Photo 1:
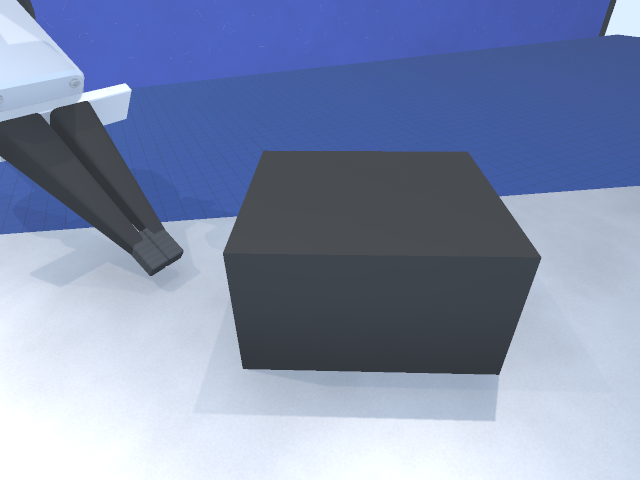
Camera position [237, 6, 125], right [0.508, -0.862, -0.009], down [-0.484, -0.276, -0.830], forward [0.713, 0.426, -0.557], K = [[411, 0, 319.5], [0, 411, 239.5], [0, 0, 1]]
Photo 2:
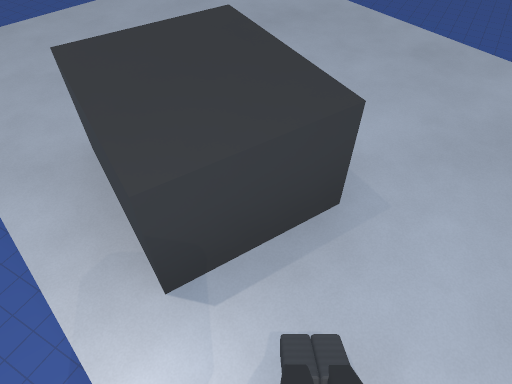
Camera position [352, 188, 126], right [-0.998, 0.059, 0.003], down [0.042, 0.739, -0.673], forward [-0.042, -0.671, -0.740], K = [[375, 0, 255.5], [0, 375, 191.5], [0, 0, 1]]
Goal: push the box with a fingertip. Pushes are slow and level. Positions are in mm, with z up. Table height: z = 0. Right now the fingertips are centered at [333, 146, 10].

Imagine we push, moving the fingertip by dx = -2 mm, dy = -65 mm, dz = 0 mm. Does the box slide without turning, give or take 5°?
No.

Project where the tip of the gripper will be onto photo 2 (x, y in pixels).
[289, 189]
